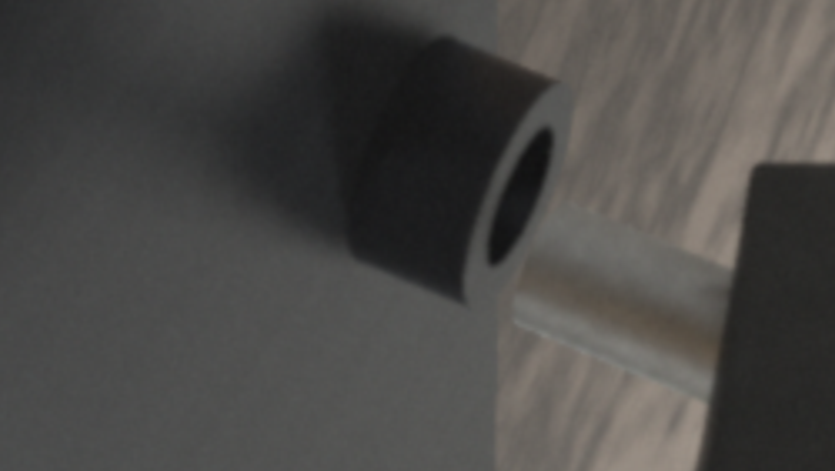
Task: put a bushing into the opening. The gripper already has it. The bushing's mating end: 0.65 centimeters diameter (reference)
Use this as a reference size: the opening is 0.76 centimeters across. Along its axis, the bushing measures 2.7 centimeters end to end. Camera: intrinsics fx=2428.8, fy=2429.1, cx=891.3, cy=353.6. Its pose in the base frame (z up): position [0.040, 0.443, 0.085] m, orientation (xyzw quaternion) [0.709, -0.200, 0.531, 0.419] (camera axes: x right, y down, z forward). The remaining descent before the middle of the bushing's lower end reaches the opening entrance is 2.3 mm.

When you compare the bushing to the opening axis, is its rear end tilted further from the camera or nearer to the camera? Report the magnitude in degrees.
0°
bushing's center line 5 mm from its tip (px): [635, 301]
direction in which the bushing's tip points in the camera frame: [-0.92, -0.38, 0.08]
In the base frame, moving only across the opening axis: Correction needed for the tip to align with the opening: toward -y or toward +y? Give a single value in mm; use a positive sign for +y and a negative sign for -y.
1.3
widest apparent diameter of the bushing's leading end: 132 px
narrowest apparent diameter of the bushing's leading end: 31 px
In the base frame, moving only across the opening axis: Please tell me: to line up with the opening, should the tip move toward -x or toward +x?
+x
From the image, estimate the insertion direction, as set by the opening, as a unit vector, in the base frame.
[0.00, 0.00, -1.00]
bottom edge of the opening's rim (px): [490, 267]
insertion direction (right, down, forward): [-0.92, -0.38, 0.08]
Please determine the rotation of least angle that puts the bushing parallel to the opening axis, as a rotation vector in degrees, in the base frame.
[0, 0, 0]
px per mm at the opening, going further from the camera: 5.1
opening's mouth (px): [520, 196]
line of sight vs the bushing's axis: 77°
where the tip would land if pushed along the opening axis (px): [498, 244]
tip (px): [542, 262]
